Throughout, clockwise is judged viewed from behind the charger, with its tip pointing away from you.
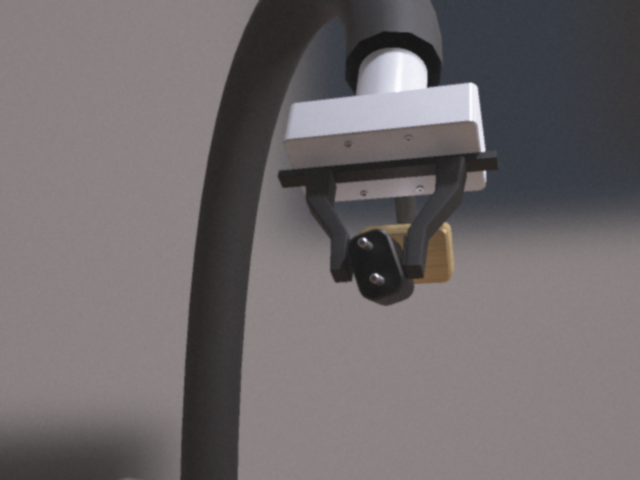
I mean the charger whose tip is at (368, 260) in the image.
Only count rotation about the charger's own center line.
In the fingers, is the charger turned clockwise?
yes
